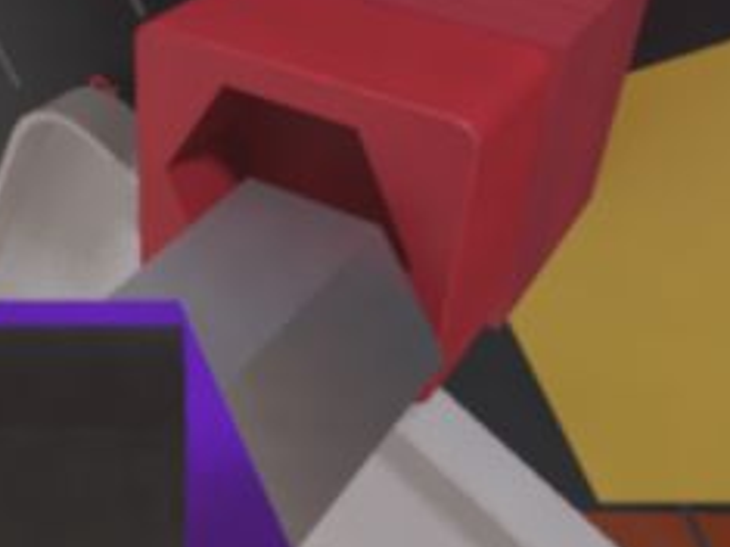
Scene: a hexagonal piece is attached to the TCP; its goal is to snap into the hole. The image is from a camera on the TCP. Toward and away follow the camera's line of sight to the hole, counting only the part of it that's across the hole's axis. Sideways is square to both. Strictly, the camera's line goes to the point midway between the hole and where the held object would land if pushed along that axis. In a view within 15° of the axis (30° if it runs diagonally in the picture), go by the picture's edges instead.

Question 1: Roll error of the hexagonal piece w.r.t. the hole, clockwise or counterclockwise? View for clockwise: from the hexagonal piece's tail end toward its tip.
Counterclockwise
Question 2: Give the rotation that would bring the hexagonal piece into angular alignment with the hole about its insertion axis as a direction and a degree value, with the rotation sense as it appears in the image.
clockwise 3 deg
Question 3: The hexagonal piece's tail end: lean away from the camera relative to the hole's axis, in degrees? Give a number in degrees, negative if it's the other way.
6
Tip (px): [313, 301]
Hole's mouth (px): [279, 215]
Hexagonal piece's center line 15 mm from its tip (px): [247, 369]
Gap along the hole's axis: 2.1 mm
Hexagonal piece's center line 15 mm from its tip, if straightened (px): [252, 363]
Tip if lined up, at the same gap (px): [270, 223]
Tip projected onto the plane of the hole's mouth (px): [321, 292]
